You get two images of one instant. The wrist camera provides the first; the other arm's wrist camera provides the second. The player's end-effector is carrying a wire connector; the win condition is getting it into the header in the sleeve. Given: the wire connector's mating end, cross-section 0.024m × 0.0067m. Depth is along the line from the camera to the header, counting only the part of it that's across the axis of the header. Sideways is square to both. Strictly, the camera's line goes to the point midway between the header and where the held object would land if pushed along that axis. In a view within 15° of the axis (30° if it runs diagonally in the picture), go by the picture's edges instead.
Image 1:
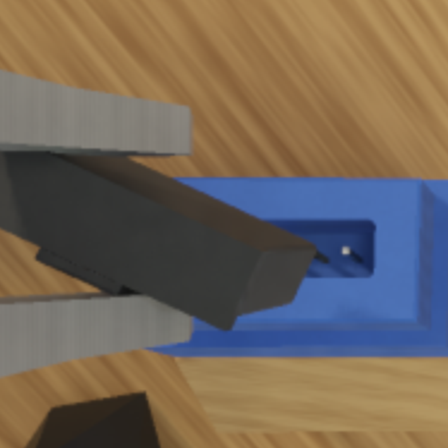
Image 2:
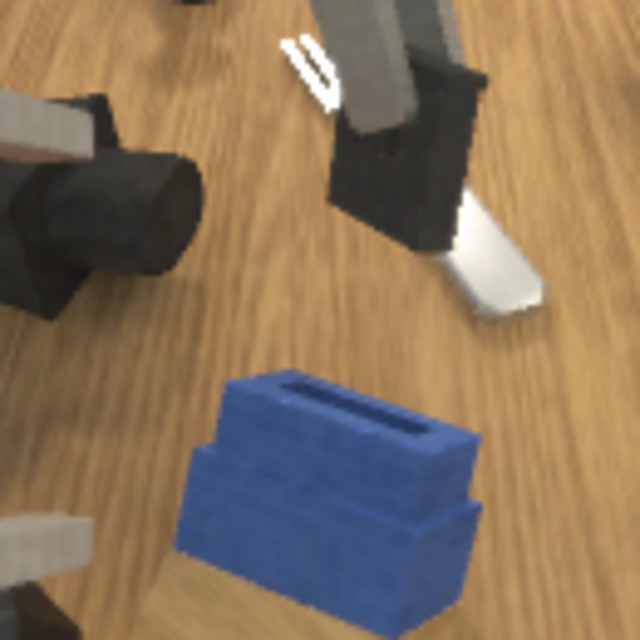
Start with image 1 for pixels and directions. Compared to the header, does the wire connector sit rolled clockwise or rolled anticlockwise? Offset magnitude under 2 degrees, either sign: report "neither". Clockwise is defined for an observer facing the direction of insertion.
clockwise
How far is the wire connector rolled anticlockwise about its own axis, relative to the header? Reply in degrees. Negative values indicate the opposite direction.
-25
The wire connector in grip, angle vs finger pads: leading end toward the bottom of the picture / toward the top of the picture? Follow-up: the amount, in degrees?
0 degrees
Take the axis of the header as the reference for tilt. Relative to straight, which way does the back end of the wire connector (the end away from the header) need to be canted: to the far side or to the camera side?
Far side
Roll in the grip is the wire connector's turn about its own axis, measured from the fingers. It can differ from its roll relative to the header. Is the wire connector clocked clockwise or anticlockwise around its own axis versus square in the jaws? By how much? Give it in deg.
clockwise, 25 degrees
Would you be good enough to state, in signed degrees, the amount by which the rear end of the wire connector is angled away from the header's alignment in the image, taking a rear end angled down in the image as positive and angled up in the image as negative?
+8°
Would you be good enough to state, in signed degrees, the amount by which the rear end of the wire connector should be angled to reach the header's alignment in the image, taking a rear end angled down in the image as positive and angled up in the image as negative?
-8°
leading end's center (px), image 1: (194, 225)
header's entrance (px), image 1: (271, 248)
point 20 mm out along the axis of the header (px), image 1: (220, 219)
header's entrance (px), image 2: (355, 407)
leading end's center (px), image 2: (387, 226)
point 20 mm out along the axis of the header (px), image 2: (384, 278)
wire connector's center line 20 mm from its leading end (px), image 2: (407, 88)
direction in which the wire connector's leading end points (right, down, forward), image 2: [-0.19, 0.92, 0.35]
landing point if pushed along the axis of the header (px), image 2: (347, 408)
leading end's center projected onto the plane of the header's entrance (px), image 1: (269, 265)
